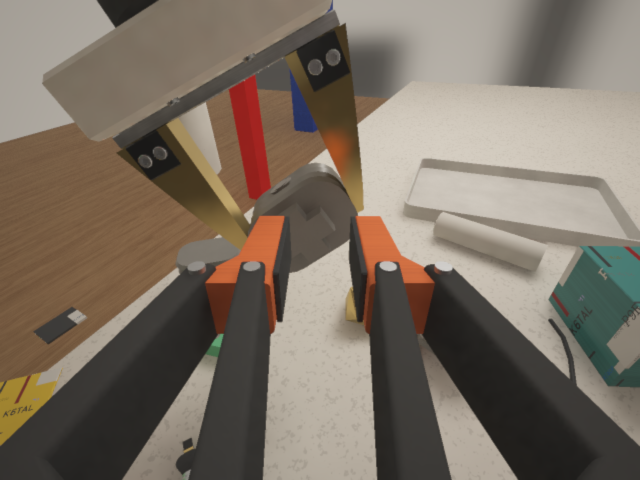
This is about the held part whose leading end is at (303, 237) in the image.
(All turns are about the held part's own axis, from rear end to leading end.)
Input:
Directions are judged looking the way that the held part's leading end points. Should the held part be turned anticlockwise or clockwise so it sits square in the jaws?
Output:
Anticlockwise
